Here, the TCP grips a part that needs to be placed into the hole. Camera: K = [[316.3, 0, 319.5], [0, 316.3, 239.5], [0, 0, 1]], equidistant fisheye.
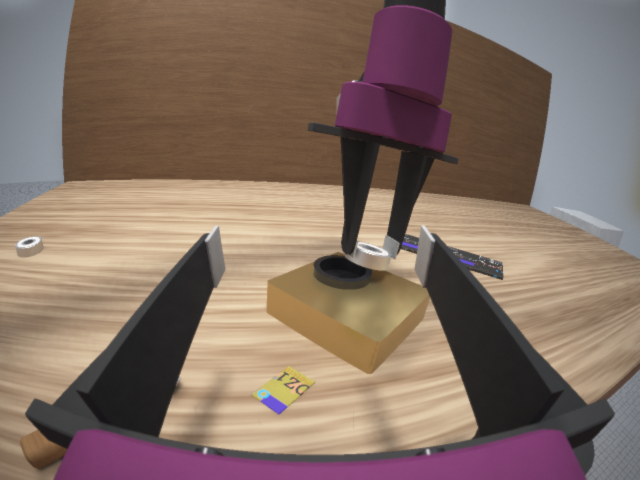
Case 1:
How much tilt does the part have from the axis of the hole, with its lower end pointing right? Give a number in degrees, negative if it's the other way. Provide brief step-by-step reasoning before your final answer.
Lower end at x=366, y=261
10 mm back along its center line: x=369, y=250
If it were straight, that would be at x=368, y=250
The difference has a component of 1.6 px right
At about 1.21 px/mm, that's 1.6 / 1.21 = 1.3 mm
Its back end leans asin(1.3 / 10) = 7° that way, so its lower end points left
Answer: -7
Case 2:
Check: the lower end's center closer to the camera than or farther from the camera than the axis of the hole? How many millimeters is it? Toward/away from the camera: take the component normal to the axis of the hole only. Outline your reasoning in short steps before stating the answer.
Lower end at x=366, y=261, hole at x=343, y=267
Gap along the axis ≈ 5.5 mm
Pushed straight in, it lands at x=365, y=267
Its miss has a component of 3.8 px farther from the camera
Scale that way ≈ 0.51 px/mm
Offset = 3.8 / 0.51 = 7.5 mm
Answer: 7.5 mm farther
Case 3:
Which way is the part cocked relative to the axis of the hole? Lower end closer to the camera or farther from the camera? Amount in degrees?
9° closer
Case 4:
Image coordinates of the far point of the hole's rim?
x=345, y=258
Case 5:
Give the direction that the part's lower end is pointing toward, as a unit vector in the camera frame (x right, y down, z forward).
[-0.27, 0.94, 0.22]
